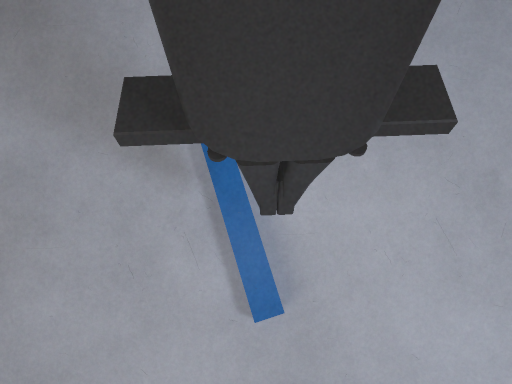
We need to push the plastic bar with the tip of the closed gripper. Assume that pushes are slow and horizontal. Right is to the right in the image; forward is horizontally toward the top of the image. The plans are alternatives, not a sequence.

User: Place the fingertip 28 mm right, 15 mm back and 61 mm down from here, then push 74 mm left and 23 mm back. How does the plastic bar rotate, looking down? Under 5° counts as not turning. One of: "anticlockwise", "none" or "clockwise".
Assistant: clockwise

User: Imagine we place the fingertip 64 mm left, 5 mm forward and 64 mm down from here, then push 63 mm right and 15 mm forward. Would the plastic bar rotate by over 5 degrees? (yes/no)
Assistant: yes
